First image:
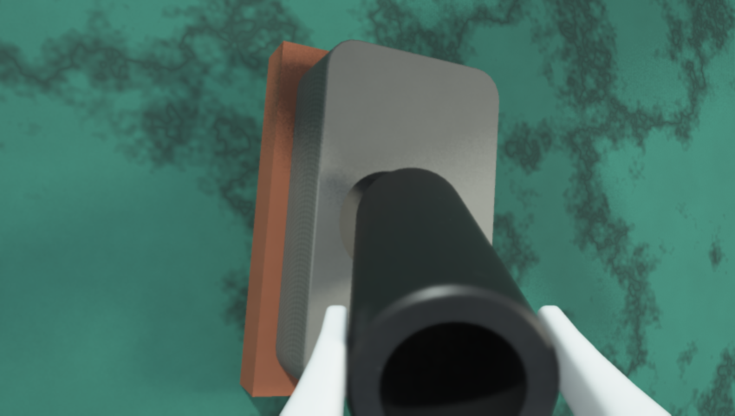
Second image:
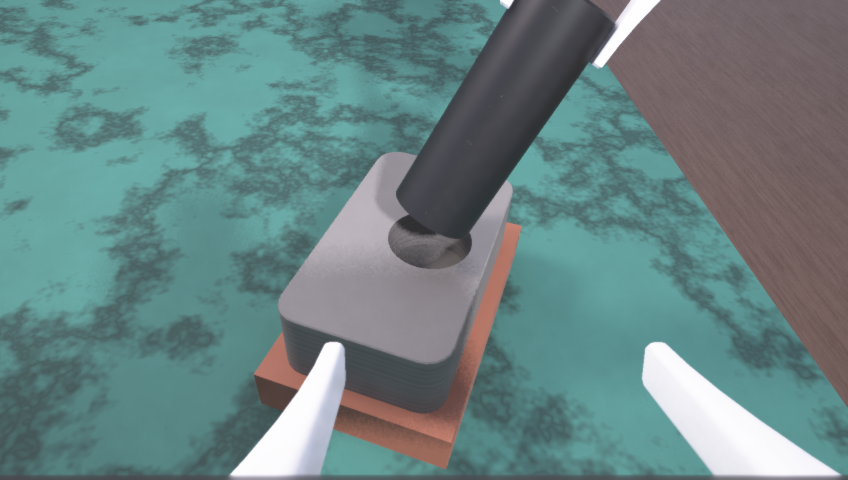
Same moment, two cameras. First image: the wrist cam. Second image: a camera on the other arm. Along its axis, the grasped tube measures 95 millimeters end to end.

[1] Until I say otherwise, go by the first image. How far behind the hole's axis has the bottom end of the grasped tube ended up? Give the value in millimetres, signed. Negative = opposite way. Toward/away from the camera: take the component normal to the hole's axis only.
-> 0.0

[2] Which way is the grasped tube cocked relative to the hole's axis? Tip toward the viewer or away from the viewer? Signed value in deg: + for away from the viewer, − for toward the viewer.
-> 26

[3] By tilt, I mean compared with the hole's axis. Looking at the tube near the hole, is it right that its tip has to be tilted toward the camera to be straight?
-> Yes

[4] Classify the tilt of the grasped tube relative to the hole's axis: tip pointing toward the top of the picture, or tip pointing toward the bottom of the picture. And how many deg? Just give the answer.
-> 17° up

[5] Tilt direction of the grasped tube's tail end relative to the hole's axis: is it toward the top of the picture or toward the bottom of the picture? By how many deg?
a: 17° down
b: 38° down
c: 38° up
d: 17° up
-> a
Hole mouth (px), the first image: [389, 223]
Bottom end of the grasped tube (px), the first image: [410, 221]
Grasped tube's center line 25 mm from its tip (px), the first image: [416, 246]
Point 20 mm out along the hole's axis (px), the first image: [417, 221]
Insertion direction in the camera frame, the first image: [-0.41, 0.06, 0.91]
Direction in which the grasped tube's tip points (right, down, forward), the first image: [0.00, -0.26, 0.97]
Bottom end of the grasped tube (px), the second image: [432, 212]
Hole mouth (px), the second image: [430, 238]
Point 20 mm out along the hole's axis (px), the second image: [433, 202]
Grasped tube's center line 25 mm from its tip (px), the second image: [465, 162]
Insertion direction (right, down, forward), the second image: [-0.06, 0.72, 0.69]
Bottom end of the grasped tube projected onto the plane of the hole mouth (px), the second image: [429, 239]
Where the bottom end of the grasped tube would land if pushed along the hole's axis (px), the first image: [389, 223]

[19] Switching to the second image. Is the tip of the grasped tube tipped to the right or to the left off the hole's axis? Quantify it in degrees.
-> 26° left

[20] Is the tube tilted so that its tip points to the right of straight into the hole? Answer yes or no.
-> no
